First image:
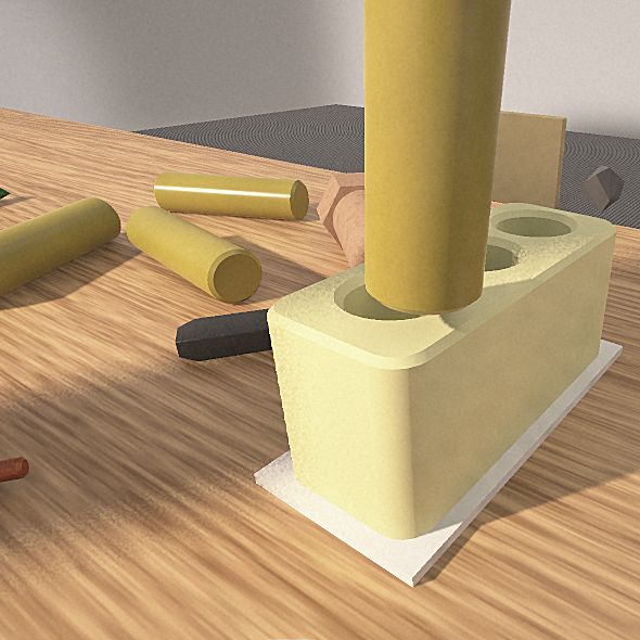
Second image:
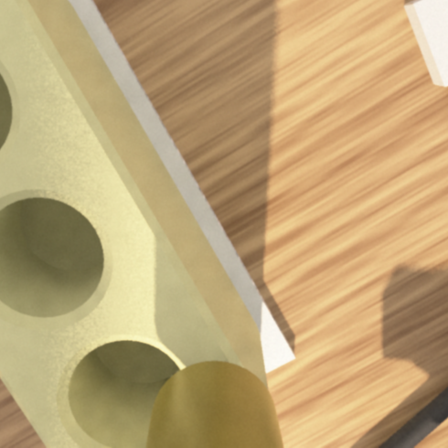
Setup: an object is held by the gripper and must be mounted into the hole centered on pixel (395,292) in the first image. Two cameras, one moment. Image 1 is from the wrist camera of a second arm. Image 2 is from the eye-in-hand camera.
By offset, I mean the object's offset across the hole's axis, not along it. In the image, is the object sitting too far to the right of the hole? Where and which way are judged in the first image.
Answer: Yes
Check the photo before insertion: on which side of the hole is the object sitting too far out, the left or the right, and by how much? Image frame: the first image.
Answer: The right, 6 mm
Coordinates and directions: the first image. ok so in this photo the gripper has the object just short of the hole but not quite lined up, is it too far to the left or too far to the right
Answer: too far to the right
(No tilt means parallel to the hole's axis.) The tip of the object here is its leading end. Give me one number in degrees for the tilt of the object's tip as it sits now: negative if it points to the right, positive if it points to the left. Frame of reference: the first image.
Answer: +4°
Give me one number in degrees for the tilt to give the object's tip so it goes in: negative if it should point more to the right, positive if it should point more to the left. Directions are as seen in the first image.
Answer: -4°
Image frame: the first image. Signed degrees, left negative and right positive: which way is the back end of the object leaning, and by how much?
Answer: +4°
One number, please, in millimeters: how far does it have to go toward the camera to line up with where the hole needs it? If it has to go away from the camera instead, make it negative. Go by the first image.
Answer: -16 mm
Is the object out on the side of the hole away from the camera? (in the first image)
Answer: No
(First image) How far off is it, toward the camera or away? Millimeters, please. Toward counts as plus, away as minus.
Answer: +16 mm
